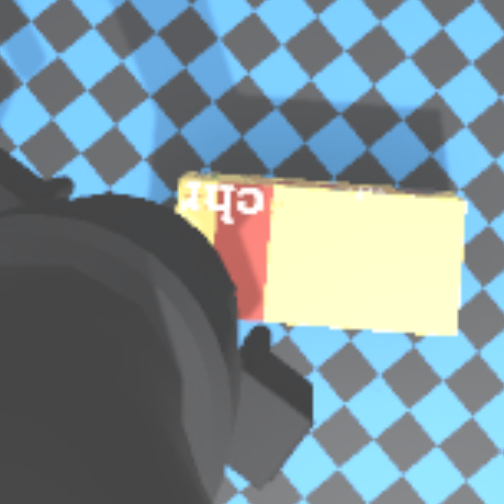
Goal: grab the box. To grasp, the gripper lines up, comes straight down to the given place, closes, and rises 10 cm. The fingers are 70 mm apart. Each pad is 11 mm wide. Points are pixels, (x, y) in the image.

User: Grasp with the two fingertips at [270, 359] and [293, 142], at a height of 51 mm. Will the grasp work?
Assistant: No.
